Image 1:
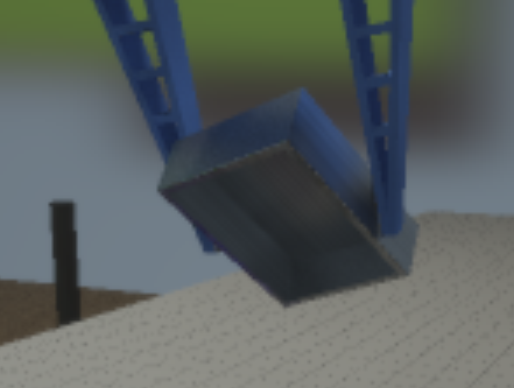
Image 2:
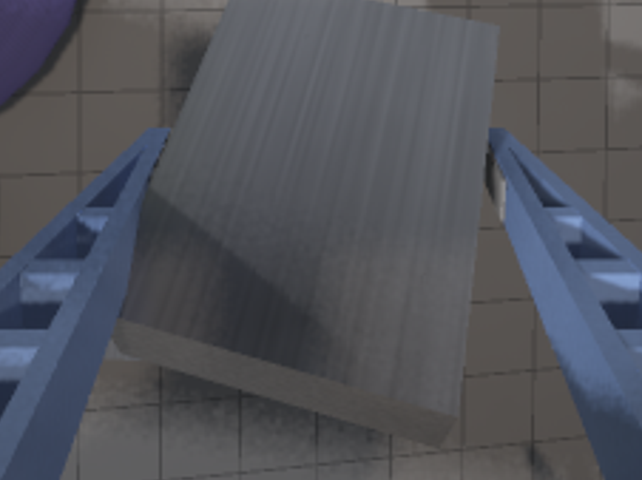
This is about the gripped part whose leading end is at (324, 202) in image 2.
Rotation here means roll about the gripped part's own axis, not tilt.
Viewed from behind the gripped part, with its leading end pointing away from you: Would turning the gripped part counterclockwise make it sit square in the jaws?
Yes
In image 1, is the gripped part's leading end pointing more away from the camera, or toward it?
Toward
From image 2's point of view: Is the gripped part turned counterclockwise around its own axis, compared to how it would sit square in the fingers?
No
